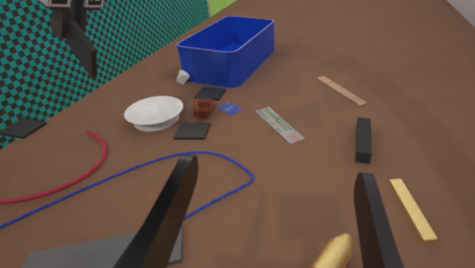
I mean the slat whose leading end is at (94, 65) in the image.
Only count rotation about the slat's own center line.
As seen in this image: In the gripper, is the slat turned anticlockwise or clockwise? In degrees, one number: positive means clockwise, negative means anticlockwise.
-19
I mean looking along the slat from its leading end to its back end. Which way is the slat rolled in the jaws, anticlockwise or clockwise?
anticlockwise
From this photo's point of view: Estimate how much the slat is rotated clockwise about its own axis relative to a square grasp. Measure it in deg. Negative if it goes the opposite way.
-19
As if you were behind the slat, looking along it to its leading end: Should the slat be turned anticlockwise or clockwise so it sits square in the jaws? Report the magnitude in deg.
anticlockwise, 19°
